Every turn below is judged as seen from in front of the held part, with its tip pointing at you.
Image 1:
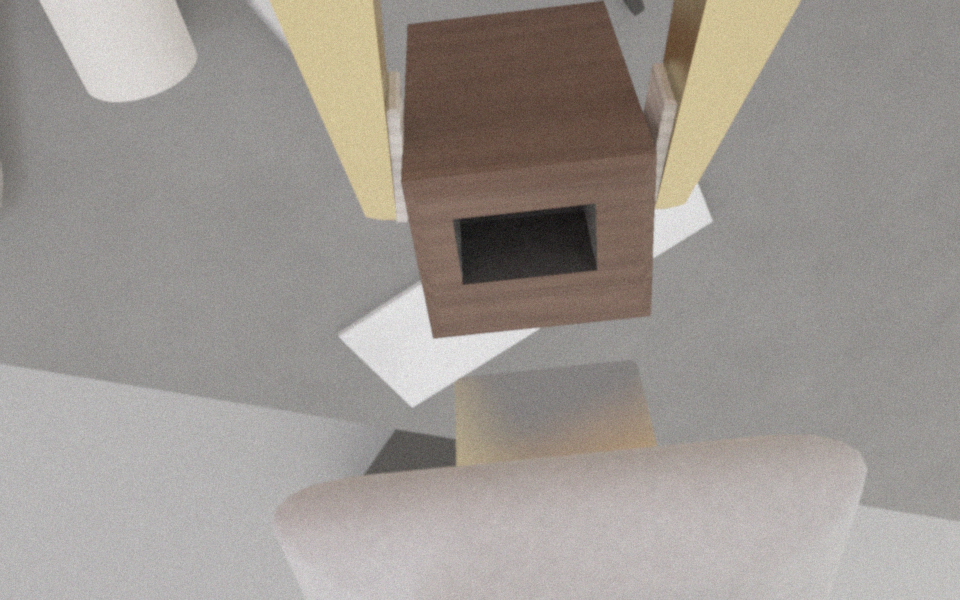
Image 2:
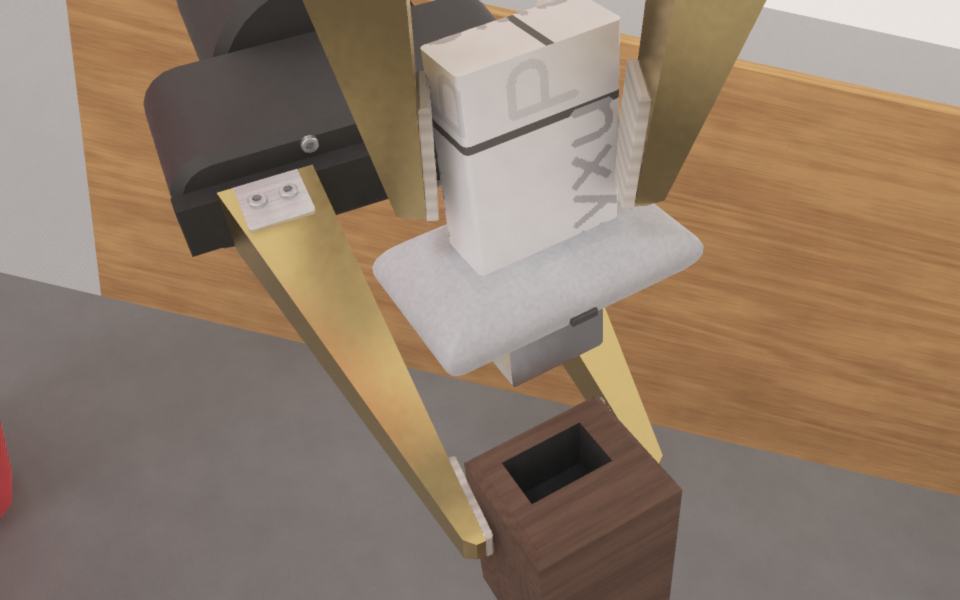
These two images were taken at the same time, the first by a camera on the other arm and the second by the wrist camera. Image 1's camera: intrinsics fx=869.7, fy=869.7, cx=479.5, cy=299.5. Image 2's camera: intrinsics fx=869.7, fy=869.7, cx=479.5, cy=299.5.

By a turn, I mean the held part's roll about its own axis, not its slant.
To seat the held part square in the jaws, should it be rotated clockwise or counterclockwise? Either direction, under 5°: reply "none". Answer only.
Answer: Counterclockwise

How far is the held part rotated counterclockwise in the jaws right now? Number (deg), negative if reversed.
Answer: -25
